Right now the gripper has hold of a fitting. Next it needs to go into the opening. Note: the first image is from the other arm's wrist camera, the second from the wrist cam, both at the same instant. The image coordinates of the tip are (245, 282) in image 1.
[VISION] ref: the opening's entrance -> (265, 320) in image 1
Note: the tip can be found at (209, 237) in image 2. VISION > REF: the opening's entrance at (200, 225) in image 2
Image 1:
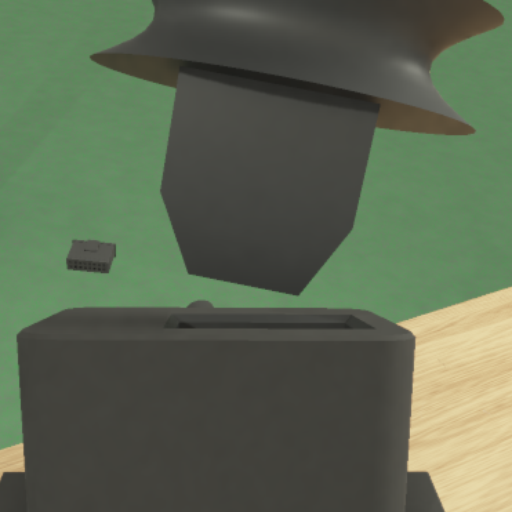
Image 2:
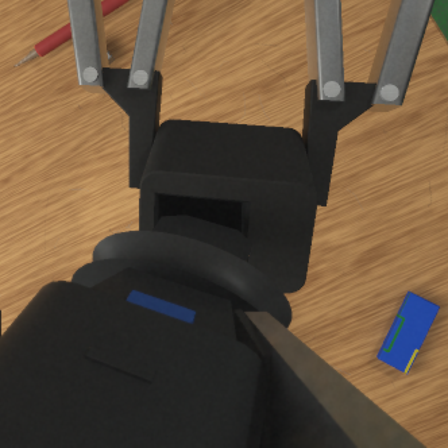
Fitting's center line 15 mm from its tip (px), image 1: (270, 152)
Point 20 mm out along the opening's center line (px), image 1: (268, 146)
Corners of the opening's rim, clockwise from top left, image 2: (158, 196), (246, 204), (241, 253), (156, 244)
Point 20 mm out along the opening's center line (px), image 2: (194, 273)
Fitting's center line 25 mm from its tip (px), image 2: (181, 296)
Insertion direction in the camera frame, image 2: [0.19, -0.37, 0.91]
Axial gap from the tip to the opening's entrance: 4.5 mm
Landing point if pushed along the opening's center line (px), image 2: (209, 227)
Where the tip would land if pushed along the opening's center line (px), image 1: (245, 320)

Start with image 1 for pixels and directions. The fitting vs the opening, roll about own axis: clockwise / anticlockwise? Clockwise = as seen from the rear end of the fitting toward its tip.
Clockwise

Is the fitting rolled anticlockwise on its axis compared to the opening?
No

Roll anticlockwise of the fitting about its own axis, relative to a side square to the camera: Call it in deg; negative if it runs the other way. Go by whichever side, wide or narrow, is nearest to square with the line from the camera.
-3

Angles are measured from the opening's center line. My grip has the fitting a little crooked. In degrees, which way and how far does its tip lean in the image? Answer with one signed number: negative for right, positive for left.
10°

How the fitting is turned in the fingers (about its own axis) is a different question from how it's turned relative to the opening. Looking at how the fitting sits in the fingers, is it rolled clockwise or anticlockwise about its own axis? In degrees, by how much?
7° clockwise

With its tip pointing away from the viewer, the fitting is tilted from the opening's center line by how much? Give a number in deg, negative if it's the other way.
1

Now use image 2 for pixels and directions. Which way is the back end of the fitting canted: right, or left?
It's canted left.

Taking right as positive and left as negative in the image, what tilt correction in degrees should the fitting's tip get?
-10°

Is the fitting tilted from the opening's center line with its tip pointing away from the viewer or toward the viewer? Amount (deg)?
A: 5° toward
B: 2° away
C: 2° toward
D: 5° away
B
